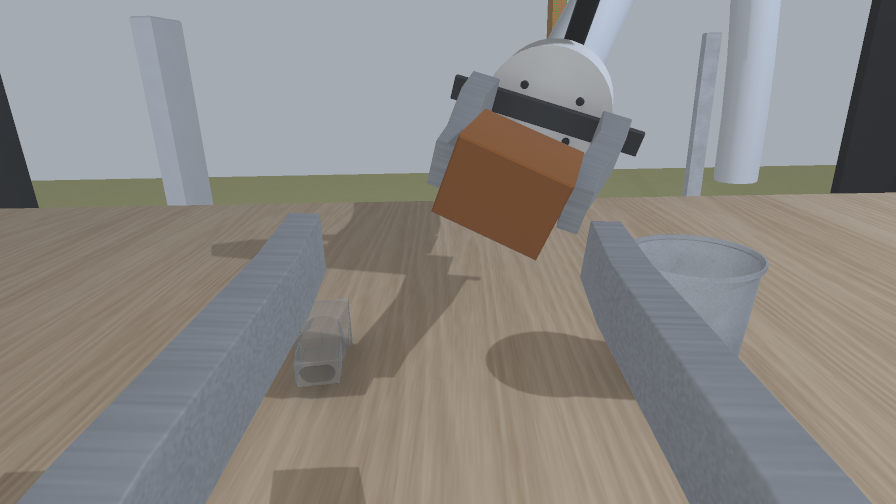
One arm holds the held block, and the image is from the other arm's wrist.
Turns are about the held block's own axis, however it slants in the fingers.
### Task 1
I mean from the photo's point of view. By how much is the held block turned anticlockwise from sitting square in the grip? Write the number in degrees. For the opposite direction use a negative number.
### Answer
-6

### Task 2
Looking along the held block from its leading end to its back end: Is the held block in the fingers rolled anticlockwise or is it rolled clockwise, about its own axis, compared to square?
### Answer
Clockwise

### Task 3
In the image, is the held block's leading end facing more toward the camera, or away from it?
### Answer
Toward

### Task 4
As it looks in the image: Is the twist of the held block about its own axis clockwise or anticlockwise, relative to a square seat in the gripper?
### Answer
Clockwise
